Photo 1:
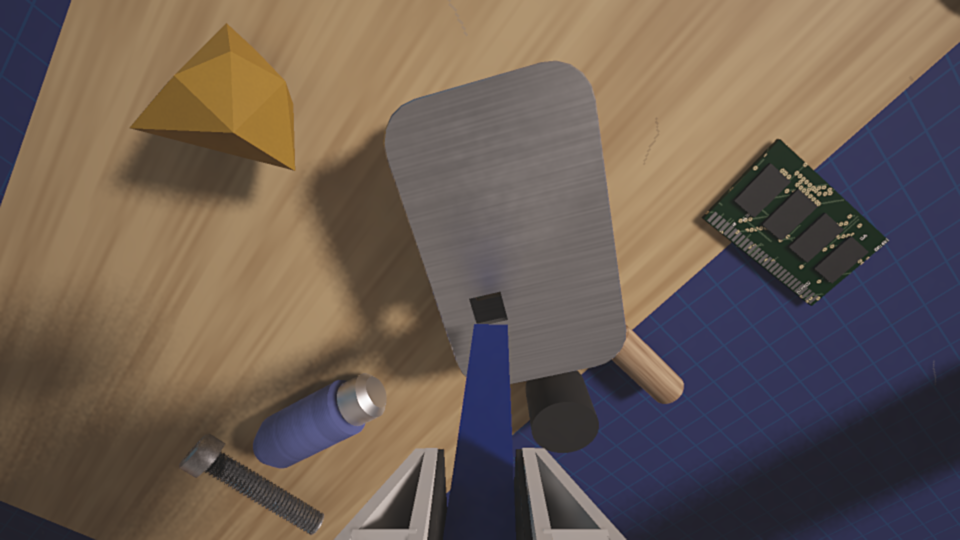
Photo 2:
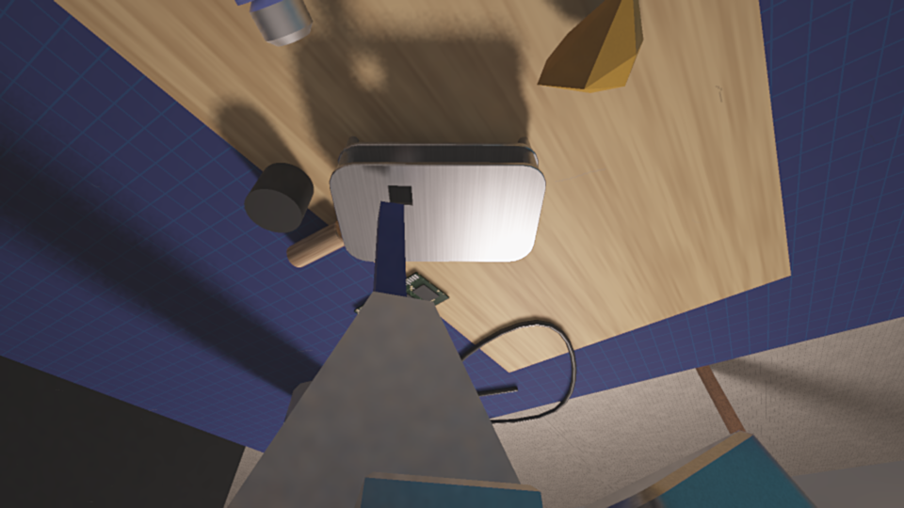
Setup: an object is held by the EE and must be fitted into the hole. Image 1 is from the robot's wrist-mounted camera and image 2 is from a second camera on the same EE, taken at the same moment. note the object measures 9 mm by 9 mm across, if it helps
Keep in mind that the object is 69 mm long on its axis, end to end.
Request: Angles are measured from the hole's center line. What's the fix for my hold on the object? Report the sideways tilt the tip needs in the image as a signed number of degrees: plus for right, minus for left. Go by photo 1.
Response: -2°
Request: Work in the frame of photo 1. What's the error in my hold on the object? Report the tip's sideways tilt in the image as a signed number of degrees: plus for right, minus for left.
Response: 2°
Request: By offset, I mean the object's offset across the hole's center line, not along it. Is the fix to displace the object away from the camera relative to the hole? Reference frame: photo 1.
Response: No
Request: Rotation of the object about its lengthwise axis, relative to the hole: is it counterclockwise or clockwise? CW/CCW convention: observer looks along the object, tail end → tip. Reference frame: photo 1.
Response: clockwise
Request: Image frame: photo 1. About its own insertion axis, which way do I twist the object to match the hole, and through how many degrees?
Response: Counterclockwise, through 15 degrees.
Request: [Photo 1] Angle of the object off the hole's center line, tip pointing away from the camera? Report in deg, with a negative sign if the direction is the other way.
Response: 5
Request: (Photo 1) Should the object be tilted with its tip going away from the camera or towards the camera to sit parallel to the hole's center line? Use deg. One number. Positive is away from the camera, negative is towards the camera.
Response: -5
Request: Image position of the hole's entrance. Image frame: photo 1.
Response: [488, 309]
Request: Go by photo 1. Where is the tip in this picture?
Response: [490, 338]
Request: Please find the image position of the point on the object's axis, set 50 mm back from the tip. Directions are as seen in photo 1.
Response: [482, 496]
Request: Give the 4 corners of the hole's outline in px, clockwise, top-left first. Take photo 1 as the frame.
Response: [467, 299], [500, 291], [508, 320], [476, 327]
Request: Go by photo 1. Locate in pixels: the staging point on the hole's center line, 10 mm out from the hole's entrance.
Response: [488, 327]
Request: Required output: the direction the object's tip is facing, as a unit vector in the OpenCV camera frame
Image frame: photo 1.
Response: [0.05, -0.31, 0.95]
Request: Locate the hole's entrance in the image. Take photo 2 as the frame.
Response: [400, 195]
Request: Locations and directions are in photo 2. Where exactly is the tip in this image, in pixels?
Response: [390, 211]
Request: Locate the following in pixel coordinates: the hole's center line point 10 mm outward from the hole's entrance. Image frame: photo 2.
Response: [398, 210]
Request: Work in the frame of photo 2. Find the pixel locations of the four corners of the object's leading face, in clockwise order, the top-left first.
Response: [381, 201], [402, 204], [399, 220], [379, 217]
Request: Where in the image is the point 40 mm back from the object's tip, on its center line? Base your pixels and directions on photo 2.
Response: [389, 286]
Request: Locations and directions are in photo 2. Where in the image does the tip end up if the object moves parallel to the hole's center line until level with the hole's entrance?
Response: [393, 195]
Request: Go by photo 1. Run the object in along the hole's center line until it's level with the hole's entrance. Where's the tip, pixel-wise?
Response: [489, 318]
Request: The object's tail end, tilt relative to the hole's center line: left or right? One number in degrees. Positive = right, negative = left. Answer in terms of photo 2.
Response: 5
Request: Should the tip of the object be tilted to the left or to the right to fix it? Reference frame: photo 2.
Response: The tip should be tilted to the right.
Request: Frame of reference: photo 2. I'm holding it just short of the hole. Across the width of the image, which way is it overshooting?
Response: To the left.
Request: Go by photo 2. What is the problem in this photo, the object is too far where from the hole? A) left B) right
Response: A
